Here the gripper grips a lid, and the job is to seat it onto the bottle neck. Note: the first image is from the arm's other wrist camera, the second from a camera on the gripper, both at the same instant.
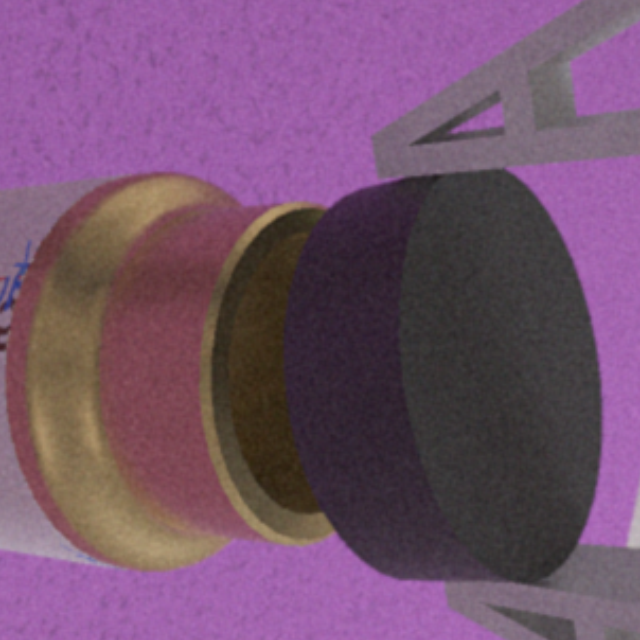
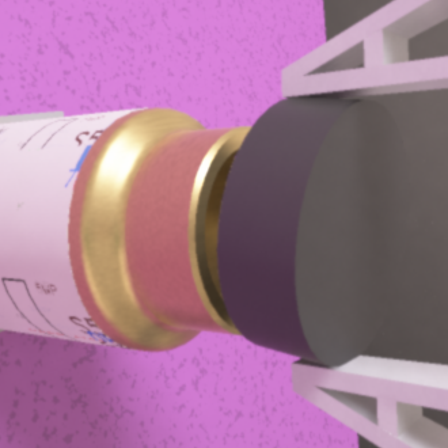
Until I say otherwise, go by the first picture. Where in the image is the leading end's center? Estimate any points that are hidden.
(406, 378)

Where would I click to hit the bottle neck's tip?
(318, 371)

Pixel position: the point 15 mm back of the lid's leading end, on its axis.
(514, 365)

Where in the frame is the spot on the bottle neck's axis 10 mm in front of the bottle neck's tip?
(385, 372)

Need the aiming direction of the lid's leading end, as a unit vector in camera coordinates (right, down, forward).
[-0.79, 0.16, 0.59]

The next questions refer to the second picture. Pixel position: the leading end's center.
(289, 221)

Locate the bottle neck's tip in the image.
(256, 229)

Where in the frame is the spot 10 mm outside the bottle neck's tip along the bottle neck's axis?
(298, 230)

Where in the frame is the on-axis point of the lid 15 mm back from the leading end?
(360, 232)

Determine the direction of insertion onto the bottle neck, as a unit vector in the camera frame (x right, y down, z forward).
[-0.82, 0.04, 0.57]

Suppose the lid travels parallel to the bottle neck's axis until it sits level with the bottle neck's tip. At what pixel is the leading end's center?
(245, 221)

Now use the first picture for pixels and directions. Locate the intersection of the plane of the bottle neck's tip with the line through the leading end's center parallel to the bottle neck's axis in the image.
(338, 376)

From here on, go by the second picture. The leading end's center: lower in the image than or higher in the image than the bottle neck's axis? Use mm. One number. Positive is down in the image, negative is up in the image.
-1.7

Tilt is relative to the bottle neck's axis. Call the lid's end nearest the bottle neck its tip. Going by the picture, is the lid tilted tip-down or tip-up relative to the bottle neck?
tip-up

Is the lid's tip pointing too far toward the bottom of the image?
No

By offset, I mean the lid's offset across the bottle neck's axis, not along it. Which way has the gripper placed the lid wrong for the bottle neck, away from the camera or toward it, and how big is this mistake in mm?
Toward the camera, 4.2 mm.

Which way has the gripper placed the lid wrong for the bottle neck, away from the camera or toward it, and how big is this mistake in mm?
Toward the camera, 4.2 mm.

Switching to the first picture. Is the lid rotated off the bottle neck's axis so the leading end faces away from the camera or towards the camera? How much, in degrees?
away, 3°

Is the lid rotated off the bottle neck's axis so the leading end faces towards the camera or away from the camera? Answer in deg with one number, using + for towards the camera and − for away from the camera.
-3

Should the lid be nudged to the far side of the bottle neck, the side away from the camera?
No

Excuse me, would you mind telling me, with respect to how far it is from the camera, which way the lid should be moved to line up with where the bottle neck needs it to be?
Nearer the camera
